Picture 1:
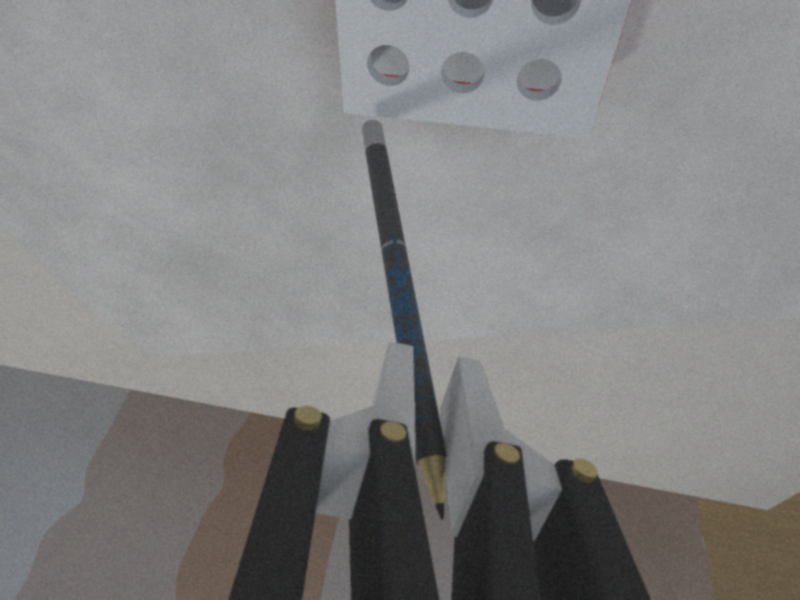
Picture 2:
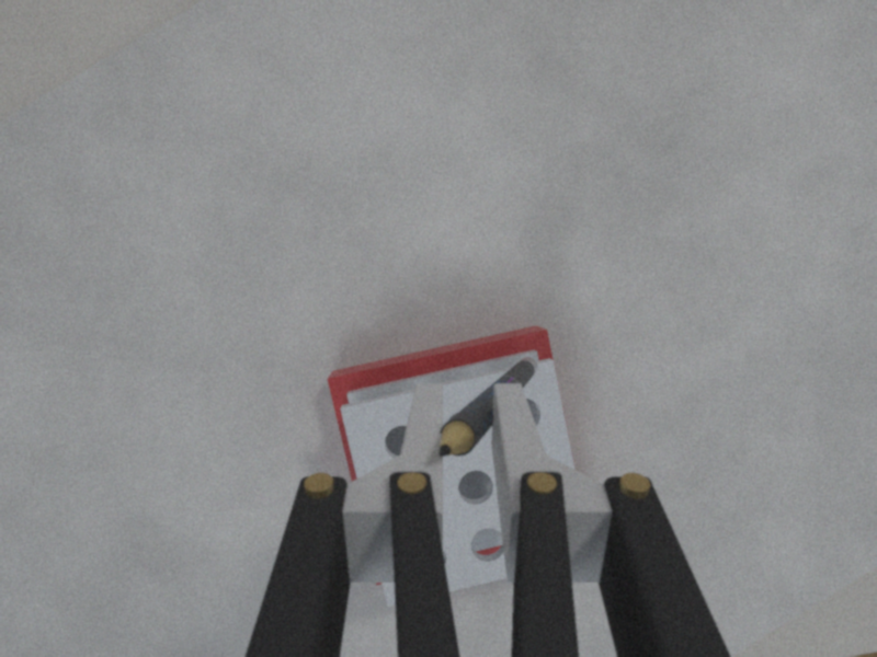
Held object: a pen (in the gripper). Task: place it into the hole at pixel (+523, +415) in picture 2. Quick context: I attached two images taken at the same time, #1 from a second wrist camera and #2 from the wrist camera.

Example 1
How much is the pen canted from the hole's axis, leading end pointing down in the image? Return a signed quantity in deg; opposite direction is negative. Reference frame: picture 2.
+1

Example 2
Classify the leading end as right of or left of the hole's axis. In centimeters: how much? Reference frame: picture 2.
right, 0.1 cm

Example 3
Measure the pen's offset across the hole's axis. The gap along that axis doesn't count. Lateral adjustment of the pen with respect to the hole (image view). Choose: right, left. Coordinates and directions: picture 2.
Left

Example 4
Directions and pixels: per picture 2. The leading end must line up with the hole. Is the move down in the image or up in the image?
down
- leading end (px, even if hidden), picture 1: (371, 126)
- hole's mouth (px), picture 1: (388, 66)
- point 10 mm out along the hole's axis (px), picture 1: (382, 82)
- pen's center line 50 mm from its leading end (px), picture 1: (392, 242)
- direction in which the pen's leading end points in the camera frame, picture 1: [-0.15, -0.82, 0.55]
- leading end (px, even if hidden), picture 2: (528, 366)
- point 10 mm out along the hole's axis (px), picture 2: (528, 421)
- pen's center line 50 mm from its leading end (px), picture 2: (507, 387)
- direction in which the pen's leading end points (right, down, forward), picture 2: [0.25, -0.06, 0.97]
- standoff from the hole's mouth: 0.5 cm
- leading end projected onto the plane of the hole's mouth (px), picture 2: (525, 364)
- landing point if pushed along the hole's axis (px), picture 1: (374, 118)
